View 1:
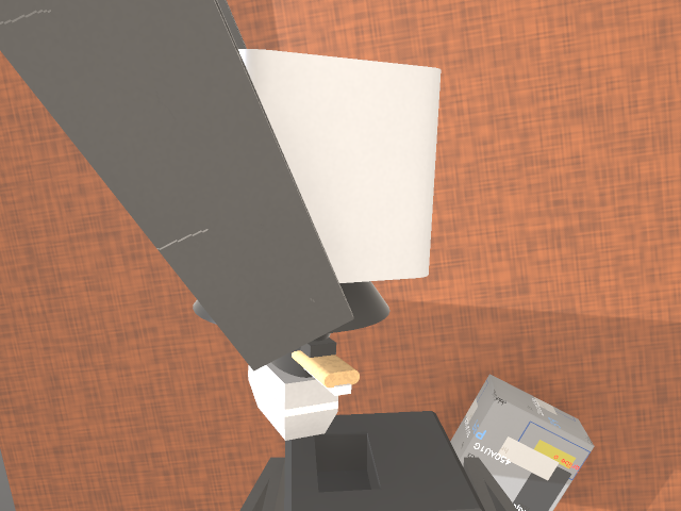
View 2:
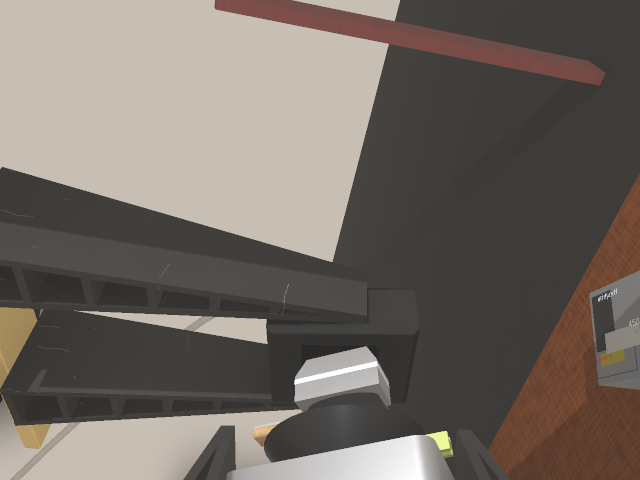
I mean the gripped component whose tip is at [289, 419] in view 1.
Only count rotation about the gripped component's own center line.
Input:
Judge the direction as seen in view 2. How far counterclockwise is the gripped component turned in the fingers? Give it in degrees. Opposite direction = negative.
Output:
21
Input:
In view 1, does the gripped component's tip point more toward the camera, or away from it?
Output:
Away
